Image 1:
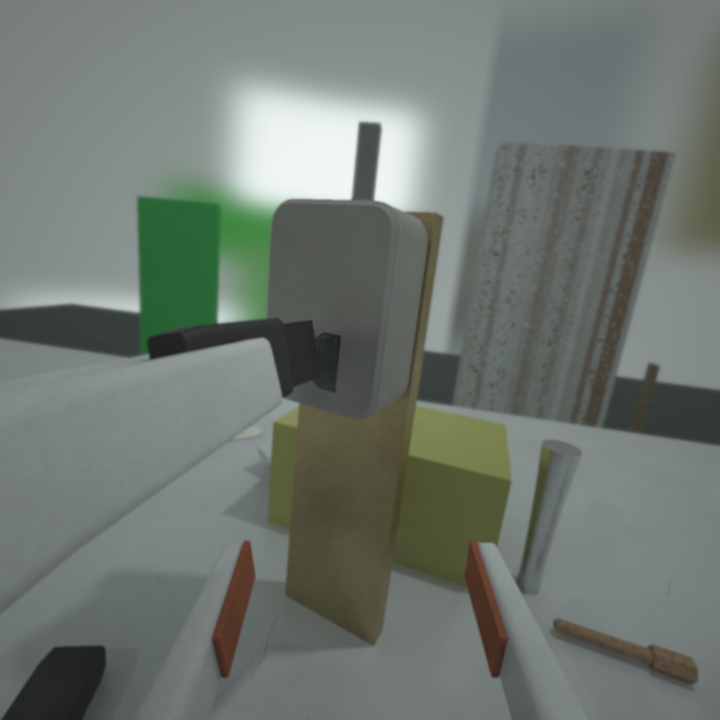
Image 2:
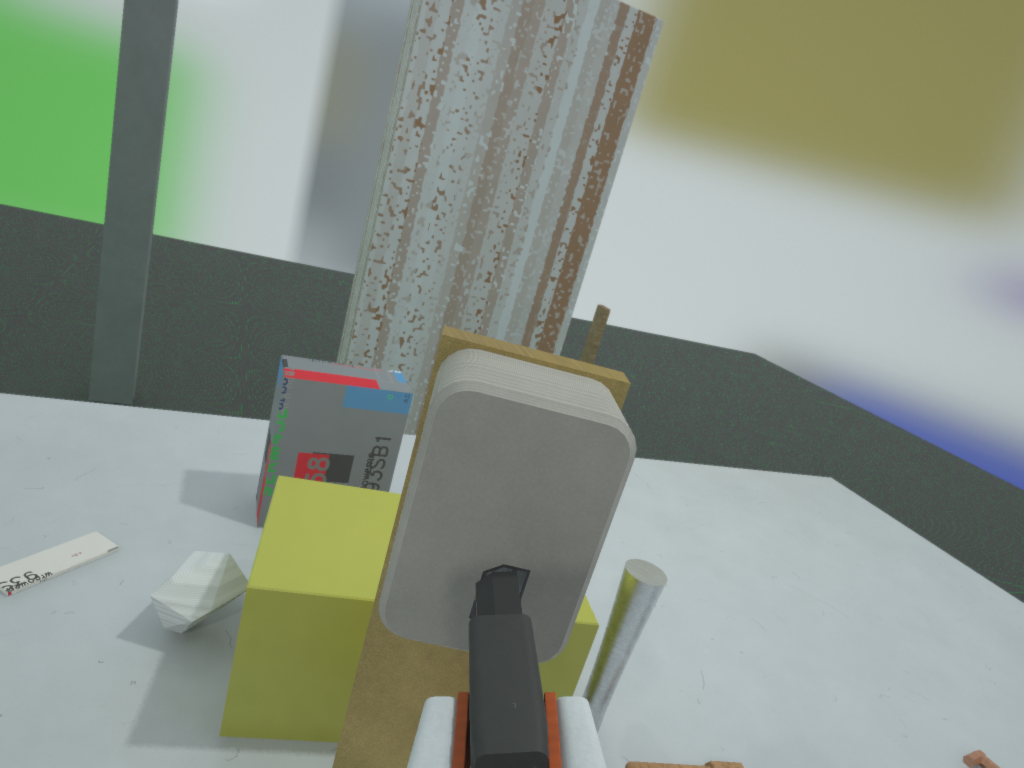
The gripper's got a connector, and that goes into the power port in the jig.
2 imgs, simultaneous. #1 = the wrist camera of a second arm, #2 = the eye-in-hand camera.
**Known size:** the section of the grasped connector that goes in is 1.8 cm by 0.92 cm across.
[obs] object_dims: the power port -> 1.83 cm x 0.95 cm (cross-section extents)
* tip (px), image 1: [304, 349]
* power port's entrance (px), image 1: [324, 361]
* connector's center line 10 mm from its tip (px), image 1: [285, 354]
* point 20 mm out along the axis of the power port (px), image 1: [287, 372]
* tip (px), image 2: [496, 605]
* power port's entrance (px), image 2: [497, 599]
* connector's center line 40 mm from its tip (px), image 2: [507, 753]
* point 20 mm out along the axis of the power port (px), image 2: [499, 657]
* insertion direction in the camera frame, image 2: [-0.03, -0.31, 0.95]
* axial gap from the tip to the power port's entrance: 9 mm
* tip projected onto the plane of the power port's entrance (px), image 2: [495, 580]
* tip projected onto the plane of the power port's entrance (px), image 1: [321, 346]

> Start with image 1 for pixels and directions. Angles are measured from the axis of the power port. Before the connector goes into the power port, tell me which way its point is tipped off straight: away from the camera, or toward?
Away

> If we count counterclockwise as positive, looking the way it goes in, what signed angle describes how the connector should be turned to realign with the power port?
-16°

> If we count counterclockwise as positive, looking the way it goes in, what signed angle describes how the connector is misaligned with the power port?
16°
